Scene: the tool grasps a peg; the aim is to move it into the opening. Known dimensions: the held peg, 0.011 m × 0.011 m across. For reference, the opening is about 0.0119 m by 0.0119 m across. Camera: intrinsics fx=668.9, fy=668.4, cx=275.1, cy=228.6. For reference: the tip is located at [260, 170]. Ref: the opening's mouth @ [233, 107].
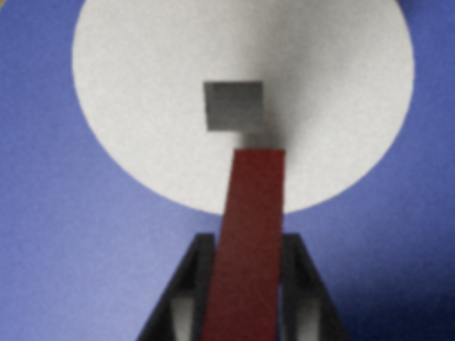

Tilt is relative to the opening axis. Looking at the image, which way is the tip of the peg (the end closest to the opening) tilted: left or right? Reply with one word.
right
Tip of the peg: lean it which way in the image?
Left
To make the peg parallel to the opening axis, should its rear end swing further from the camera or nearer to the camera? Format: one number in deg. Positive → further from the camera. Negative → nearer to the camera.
+1
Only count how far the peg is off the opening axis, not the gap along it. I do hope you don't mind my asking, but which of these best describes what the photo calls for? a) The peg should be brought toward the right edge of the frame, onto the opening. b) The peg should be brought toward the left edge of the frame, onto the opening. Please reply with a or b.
b
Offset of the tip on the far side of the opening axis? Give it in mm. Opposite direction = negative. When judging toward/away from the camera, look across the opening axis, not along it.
+13.7
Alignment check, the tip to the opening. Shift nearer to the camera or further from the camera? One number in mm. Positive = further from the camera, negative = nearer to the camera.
-13.7
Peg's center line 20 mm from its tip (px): [253, 231]
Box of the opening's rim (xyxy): [202, 80, 263, 132]
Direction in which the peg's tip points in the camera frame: [0.05, -0.65, 0.76]
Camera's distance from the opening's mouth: 13.7 cm
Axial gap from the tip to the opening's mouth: 2.0 mm
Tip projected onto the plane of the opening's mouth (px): [260, 164]
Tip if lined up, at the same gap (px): [233, 112]
